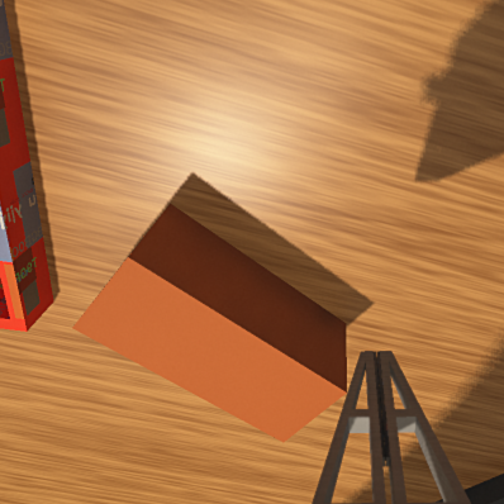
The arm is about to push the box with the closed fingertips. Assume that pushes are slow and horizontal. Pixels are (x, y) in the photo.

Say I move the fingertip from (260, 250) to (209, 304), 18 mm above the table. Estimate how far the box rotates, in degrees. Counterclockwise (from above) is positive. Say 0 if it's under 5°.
30
